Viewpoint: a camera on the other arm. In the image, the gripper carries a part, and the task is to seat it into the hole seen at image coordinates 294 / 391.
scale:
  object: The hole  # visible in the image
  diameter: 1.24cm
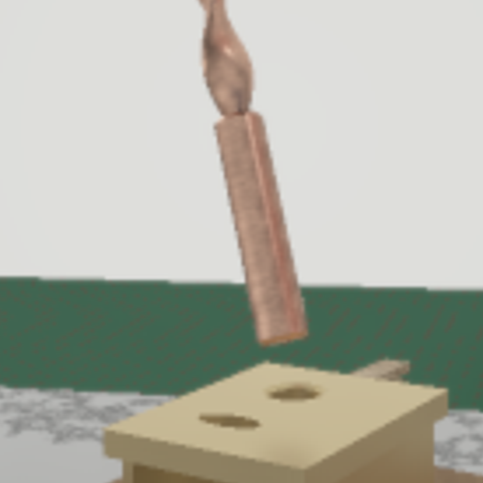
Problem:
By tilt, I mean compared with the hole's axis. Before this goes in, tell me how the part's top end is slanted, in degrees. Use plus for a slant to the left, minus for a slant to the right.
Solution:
+11°

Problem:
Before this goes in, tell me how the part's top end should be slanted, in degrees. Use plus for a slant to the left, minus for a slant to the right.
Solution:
-11°

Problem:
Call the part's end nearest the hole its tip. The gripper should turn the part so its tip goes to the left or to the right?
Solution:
So the tip goes to the left.

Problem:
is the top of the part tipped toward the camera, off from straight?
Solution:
no

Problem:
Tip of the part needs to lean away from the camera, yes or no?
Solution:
Yes

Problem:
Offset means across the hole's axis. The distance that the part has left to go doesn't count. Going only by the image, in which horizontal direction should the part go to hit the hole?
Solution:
Rightward

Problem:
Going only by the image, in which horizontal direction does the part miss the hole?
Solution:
Leftward

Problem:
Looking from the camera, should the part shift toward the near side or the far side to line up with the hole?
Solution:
Far side

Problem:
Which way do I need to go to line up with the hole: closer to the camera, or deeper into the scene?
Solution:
Deeper into the scene.

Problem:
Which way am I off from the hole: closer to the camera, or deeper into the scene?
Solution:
Closer to the camera.
